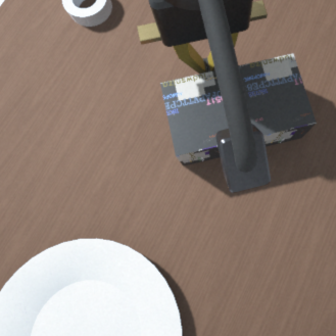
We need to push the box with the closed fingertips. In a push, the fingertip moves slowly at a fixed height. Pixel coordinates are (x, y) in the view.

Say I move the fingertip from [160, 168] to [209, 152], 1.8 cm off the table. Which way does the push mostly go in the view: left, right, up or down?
right

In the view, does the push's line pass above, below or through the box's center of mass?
Below it

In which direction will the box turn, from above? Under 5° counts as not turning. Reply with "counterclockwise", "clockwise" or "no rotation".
counterclockwise
